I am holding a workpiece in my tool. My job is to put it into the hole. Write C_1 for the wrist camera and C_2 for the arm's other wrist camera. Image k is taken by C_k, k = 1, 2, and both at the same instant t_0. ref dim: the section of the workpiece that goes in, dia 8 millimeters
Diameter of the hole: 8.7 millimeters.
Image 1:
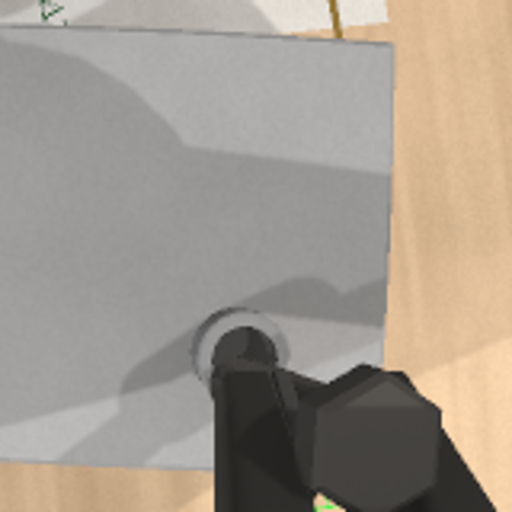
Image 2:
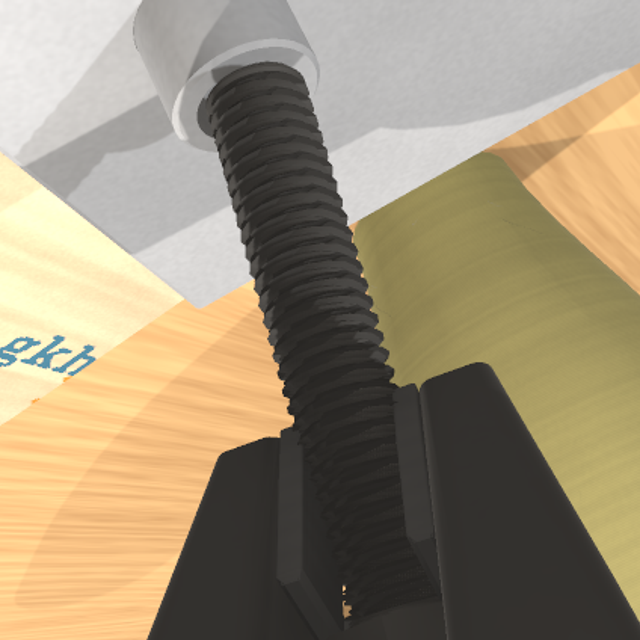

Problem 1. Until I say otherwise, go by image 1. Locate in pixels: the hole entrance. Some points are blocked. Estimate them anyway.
[244, 359]
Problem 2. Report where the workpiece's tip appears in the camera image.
[237, 384]
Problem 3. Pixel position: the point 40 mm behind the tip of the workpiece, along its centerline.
[354, 438]
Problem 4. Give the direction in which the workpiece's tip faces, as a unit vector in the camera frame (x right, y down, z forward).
[-0.05, -0.06, 1.00]
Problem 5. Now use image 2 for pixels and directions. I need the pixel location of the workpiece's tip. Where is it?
[255, 94]
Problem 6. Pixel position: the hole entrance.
[249, 102]
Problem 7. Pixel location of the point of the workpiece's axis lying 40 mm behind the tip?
[404, 611]
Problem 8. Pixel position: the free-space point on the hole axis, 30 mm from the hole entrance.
[410, 433]
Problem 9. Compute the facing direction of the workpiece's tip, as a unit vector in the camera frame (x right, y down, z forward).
[-0.26, -0.93, 0.27]
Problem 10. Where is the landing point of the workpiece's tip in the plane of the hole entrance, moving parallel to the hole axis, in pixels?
[246, 75]
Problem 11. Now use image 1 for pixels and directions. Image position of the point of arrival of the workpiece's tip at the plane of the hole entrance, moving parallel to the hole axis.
[235, 383]
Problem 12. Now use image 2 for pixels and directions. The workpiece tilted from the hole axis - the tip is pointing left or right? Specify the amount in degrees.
Right, 9°
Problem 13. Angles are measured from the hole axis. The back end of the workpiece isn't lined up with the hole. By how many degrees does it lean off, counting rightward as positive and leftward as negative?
-9°
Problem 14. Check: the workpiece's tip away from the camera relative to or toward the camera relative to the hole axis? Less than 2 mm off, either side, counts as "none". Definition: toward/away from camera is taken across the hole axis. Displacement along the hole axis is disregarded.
Toward
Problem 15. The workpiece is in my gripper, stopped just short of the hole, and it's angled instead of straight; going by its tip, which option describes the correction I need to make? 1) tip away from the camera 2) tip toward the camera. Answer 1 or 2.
1
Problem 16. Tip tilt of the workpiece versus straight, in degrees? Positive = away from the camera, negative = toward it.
-2°
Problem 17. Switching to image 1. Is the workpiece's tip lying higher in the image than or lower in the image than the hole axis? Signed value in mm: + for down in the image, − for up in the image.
3.0
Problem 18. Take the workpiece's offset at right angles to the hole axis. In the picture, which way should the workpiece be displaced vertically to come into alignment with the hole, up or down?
Up
